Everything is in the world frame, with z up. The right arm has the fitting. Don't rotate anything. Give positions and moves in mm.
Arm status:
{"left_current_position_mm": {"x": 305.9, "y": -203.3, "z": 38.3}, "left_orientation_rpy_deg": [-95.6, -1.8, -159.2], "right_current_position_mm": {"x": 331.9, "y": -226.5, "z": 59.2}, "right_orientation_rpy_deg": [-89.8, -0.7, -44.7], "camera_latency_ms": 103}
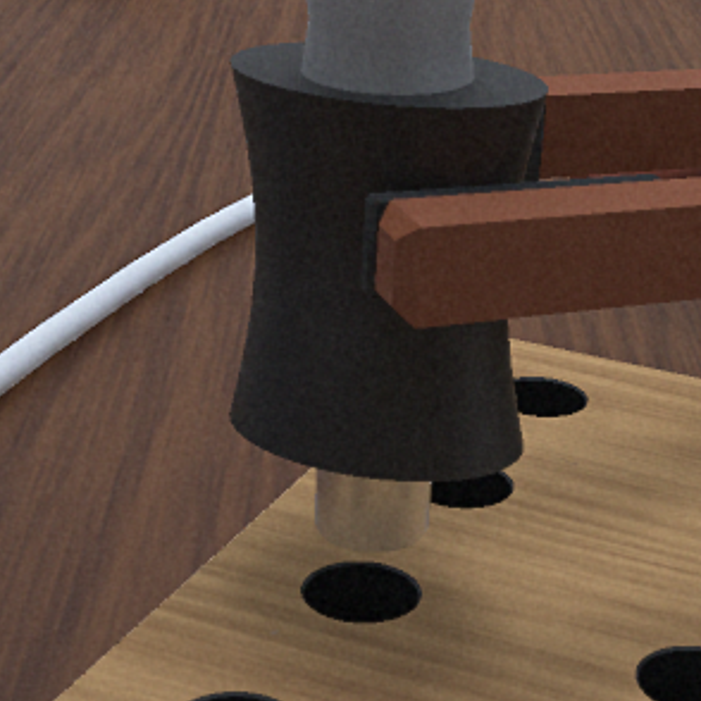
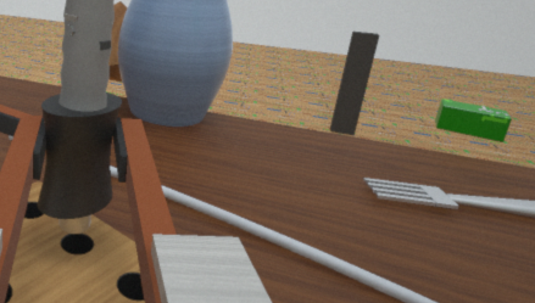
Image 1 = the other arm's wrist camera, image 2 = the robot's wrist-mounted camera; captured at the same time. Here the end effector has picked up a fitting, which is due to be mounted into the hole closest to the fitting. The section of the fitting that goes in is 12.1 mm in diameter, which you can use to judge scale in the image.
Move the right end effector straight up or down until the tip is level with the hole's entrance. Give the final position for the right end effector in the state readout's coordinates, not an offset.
{"x": 331.9, "y": -226.5, "z": 50.4}

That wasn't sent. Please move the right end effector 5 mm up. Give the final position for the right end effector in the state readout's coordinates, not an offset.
{"x": 331.9, "y": -226.5, "z": 64.2}
